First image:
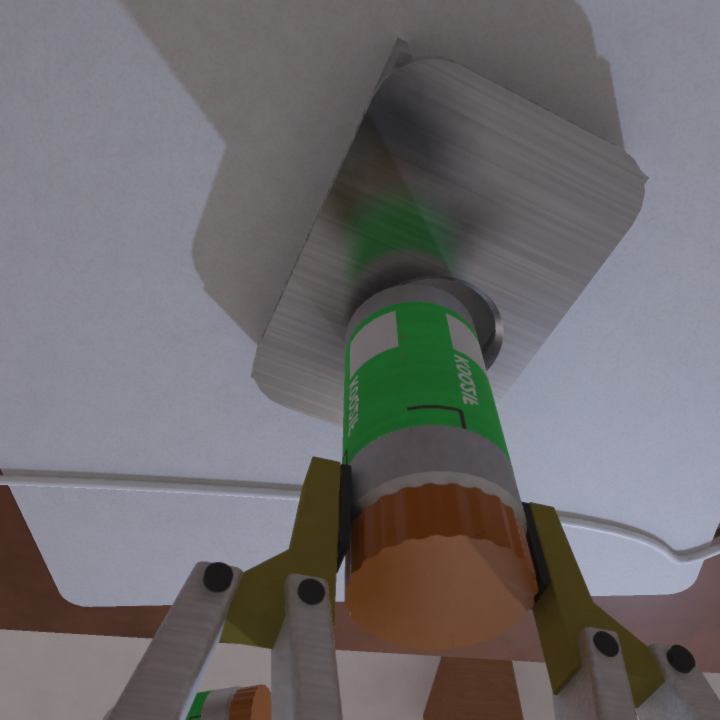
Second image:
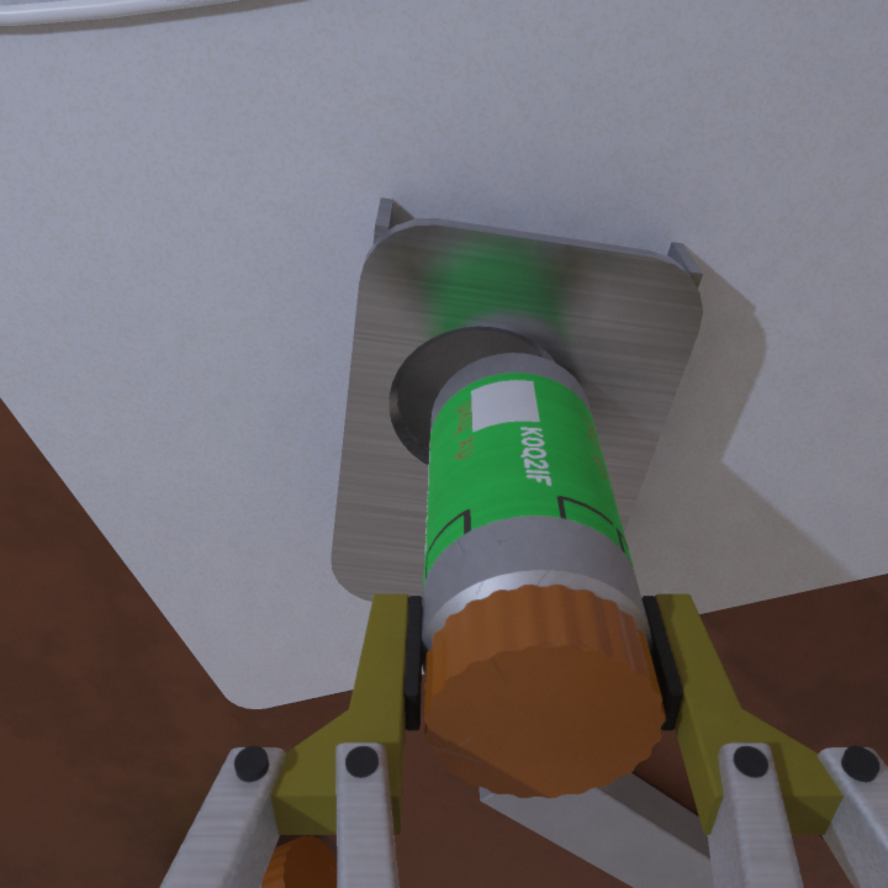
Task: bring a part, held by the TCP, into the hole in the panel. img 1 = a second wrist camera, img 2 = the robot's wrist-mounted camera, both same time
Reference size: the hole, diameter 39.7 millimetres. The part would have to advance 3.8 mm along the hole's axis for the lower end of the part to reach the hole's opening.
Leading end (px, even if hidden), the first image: [409, 337]
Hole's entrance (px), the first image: [431, 339]
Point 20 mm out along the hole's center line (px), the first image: [437, 378]
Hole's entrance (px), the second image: [478, 406]
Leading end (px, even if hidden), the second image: [510, 419]
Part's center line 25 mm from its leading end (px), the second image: [516, 481]
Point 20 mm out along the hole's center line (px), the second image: [481, 454]
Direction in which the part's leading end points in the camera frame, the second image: [0.01, -0.55, 0.84]
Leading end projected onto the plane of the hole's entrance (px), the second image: [509, 410]
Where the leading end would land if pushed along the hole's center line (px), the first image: [408, 330]
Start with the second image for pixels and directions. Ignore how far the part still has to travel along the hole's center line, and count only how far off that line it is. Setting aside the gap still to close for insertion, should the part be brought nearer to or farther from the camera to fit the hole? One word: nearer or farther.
nearer
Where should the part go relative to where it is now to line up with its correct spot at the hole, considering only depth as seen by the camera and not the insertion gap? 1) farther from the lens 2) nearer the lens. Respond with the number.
2
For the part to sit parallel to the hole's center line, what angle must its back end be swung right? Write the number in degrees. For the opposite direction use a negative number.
0
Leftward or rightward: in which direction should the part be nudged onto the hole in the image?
Leftward
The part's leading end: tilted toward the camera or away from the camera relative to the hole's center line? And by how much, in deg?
1 deg away
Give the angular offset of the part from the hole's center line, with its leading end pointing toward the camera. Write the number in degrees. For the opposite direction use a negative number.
-1
